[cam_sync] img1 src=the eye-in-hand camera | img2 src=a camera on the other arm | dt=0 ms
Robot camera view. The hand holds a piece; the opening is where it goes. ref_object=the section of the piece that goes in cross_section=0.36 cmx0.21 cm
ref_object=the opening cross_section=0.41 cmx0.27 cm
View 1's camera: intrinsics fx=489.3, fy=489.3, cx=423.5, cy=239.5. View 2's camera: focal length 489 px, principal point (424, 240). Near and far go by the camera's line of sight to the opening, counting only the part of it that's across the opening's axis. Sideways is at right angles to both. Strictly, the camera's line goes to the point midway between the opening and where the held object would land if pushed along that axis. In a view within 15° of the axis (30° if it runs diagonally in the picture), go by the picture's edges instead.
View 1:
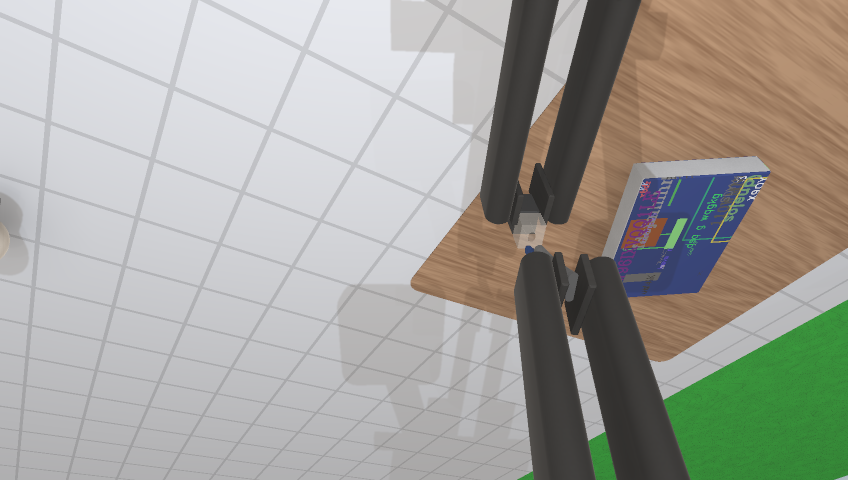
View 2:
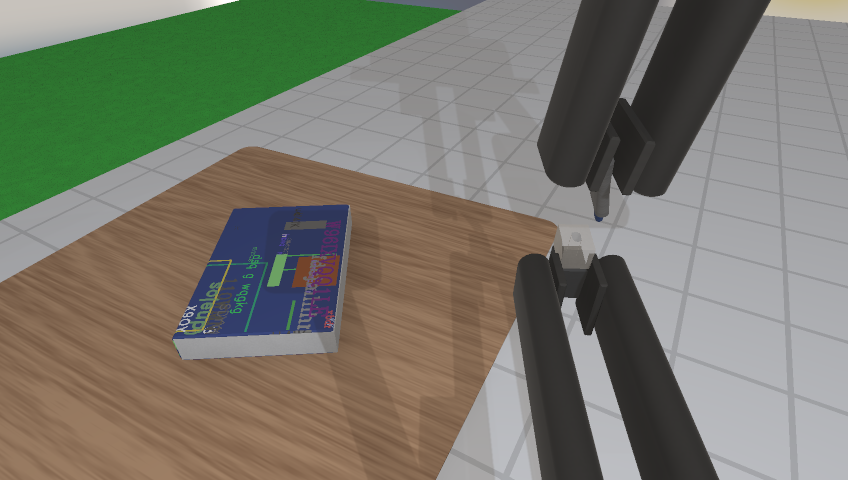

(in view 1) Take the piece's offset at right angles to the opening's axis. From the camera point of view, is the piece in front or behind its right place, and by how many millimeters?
In front, 3 mm
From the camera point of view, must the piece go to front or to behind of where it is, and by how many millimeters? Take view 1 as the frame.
To behind, 3 mm
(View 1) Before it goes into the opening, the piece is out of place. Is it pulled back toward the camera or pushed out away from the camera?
Pulled back
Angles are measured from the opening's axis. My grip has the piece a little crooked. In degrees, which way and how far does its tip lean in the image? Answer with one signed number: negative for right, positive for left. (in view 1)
17°
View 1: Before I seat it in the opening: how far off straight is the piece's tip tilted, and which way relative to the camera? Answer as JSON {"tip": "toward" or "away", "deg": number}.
{"tip": "away", "deg": 3}
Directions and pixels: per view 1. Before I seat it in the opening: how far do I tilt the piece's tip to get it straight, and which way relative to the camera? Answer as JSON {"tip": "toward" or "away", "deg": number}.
{"tip": "toward", "deg": 3}
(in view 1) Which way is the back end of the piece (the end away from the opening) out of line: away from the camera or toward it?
Toward it
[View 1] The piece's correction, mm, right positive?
3 mm
